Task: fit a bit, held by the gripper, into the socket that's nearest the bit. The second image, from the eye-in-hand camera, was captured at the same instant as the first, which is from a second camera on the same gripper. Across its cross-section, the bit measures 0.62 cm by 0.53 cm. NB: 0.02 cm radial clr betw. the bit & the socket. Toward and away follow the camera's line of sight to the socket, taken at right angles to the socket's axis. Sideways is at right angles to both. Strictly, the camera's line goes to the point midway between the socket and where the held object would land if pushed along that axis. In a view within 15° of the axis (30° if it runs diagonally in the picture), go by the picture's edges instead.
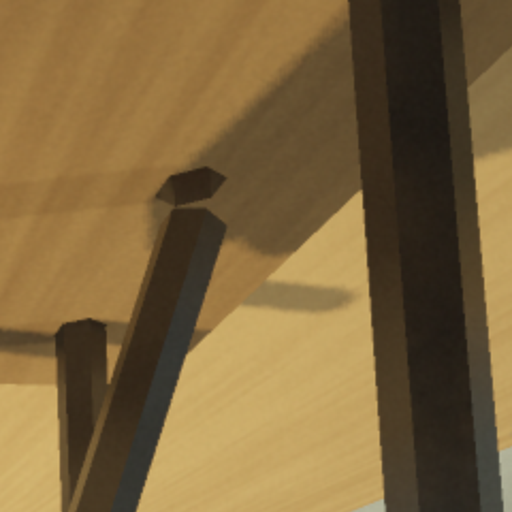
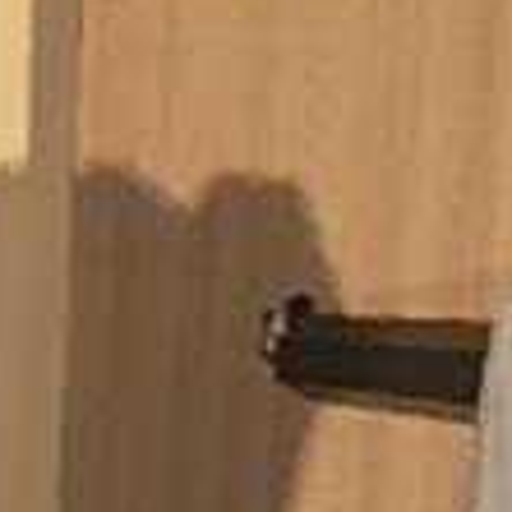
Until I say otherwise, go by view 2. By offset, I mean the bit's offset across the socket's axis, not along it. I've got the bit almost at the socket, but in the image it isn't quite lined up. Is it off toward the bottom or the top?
bottom

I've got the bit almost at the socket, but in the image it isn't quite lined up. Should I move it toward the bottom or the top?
top

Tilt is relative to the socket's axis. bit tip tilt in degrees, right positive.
-18

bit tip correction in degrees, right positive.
18

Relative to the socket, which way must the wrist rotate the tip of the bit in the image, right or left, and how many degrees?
Right, 18 degrees

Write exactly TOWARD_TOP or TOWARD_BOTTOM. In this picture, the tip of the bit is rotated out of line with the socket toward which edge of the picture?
TOWARD_BOTTOM
